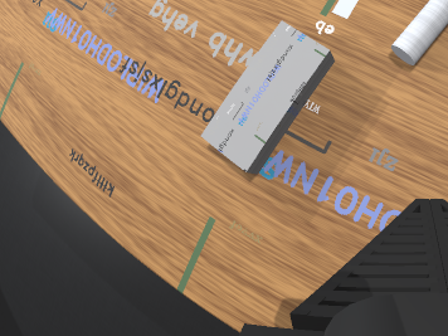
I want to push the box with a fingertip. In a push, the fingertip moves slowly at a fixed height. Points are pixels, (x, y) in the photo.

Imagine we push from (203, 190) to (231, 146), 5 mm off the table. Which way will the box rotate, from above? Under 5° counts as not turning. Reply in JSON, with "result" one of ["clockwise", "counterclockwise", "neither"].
{"result": "neither"}
